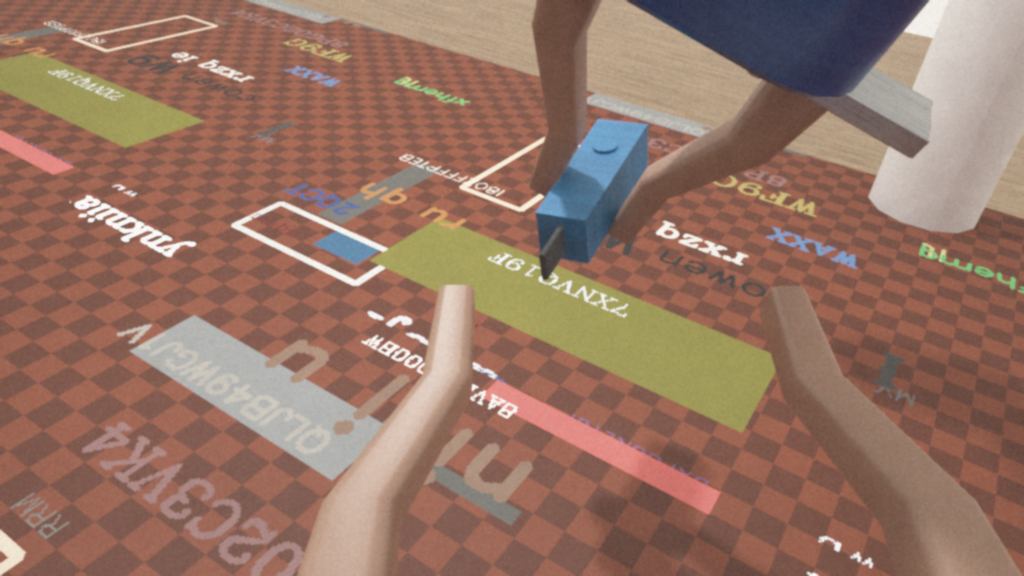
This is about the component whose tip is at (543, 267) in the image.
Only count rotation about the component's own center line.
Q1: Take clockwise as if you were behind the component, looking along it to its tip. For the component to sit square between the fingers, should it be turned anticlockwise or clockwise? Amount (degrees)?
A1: 28° anticlockwise
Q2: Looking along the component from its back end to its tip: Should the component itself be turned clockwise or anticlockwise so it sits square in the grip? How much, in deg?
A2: 28° anticlockwise
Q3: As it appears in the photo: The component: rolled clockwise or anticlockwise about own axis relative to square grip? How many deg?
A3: 28° anticlockwise
